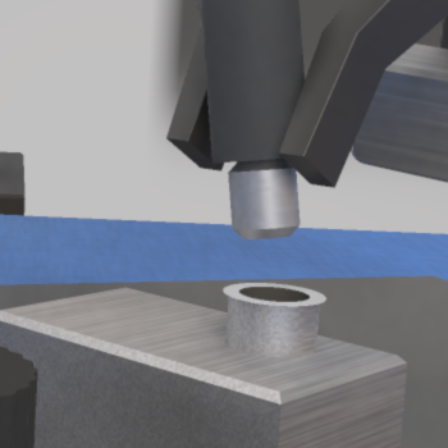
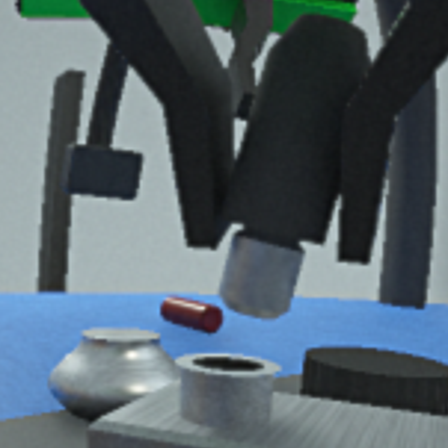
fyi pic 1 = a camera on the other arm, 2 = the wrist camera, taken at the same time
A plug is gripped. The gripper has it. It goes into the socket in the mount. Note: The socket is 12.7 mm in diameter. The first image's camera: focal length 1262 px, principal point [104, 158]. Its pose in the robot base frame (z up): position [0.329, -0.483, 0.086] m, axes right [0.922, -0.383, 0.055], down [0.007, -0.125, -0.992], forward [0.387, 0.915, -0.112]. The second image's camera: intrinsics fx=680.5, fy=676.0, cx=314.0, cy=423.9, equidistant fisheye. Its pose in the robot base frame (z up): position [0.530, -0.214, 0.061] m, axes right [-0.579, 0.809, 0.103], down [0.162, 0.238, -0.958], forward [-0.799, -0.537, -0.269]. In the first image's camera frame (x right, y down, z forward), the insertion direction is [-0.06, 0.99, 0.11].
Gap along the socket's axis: 9.6 mm
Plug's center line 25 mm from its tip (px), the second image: [290, 167]
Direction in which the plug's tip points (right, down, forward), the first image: [0.07, 1.00, -0.01]
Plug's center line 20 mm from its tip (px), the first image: [258, 126]
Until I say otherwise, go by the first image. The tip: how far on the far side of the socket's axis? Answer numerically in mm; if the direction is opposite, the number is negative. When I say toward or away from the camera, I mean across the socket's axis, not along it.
3.5
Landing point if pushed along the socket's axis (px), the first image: [263, 289]
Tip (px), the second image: [250, 312]
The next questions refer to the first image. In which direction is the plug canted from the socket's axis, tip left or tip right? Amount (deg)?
8.1 degrees right
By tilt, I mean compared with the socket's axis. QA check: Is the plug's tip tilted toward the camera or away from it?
The tip is tilted 5.7° toward the camera.
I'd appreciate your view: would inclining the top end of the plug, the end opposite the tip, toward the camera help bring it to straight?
Yes
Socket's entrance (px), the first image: [274, 294]
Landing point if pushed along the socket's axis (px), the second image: [245, 368]
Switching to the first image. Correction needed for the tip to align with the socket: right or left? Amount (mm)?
2.0 mm right
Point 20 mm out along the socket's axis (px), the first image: [282, 183]
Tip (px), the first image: [266, 237]
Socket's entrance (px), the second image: [228, 364]
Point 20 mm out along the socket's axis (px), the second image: [238, 248]
